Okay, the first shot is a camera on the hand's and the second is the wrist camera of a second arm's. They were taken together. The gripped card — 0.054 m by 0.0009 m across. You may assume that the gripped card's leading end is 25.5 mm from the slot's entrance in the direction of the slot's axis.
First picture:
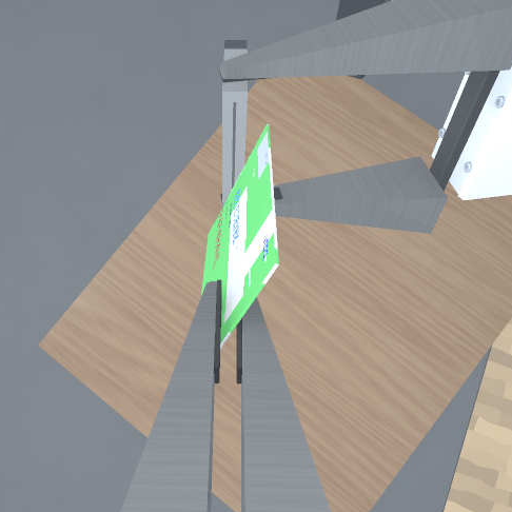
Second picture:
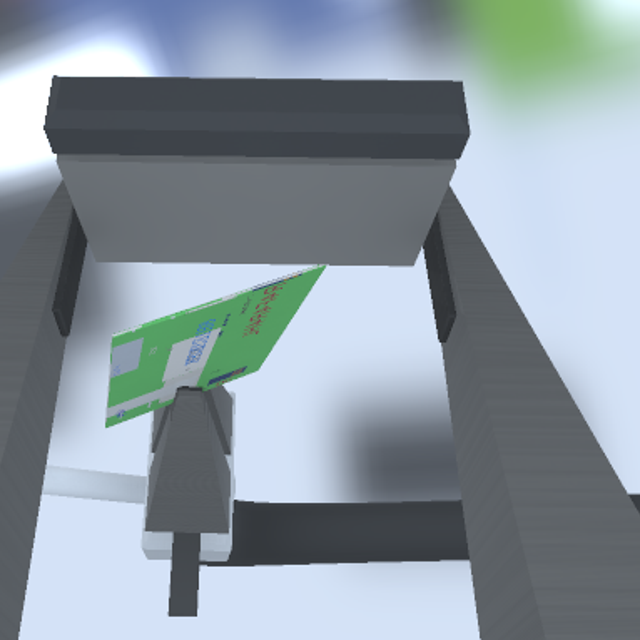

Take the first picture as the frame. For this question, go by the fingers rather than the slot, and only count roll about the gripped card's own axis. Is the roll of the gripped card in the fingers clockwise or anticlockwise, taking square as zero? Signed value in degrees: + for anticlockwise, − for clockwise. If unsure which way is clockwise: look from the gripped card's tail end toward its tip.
-25
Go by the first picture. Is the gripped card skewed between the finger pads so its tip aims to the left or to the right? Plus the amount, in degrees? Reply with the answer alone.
right, 1°
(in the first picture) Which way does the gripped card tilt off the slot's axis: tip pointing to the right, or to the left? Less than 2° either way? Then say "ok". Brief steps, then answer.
Tip at (235, 184)
50 mm back along its center line: (232, 257)
If it were straight, that would be at (234, 277)
The difference has a component of 2.3 px to the left
At about 2.95 px/mm, that's 2.3 / 2.95 = 0.8 mm
Its tail end leans asin(0.8 / 50) = 1° that way, so its tip points to the right
=> ok
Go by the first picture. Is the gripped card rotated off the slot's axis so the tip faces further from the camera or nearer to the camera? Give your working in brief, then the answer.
Tip at (235, 184)
50 mm back along its center line: (232, 257)
If it were straight, that would be at (234, 277)
The difference has a component of 18.3 px nearer to the camera
At about 1.97 px/mm, that's 18.3 / 1.97 = 9.3 mm
Its tail end leans asin(9.3 / 50) = 11° that way, so its tip points further from the camera
=> further
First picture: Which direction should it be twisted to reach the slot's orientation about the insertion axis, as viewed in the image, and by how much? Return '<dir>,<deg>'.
counterclockwise,25
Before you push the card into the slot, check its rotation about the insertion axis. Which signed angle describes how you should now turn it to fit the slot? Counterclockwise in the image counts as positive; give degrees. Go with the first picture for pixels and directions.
+25°
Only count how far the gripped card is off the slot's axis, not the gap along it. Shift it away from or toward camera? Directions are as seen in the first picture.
Away
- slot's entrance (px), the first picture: (233, 159)
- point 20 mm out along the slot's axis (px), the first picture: (233, 188)
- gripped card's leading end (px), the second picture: (225, 297)
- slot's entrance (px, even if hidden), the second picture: (254, 241)
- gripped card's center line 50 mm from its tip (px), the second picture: (197, 364)
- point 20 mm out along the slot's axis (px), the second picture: (254, 283)
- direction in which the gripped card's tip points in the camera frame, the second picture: [0.19, -0.45, -0.87]
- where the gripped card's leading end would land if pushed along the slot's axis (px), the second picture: (221, 246)
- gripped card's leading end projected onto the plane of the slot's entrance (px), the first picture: (236, 146)
